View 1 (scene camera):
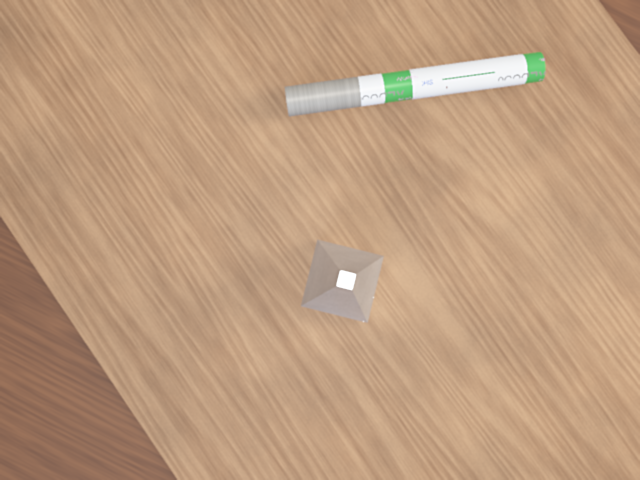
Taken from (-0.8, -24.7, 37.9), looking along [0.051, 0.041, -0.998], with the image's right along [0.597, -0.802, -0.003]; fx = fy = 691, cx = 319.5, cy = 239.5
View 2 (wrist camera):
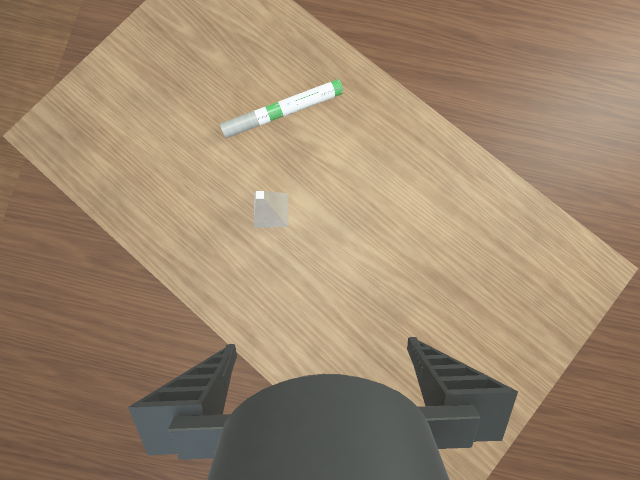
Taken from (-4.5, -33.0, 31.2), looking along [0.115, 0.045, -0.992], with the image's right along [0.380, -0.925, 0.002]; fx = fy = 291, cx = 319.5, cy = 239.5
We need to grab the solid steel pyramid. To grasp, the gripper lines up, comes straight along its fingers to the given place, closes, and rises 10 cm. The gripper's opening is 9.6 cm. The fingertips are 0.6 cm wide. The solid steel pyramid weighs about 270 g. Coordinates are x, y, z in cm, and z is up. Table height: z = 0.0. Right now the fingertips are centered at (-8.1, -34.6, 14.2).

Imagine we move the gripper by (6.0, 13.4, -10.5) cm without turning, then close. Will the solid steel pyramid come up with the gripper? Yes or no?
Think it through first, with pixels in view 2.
Open fingertips: (165, 207) and (265, 204)
Their height above the table: 3.8 cm
Way in: a finger hits the solid steel pyramid at (267, 203).
Answer: No
